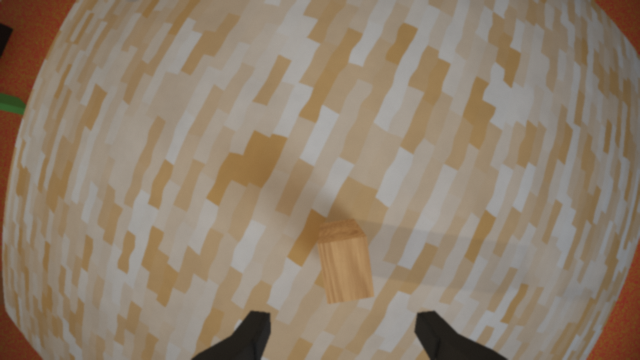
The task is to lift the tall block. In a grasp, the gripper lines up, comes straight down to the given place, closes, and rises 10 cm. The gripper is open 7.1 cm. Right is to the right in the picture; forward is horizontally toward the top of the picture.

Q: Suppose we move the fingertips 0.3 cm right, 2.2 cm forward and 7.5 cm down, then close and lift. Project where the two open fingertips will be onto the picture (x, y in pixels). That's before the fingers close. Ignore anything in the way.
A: (294, 245) and (391, 246)

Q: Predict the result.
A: It's held firmly, and lifts cleanly.
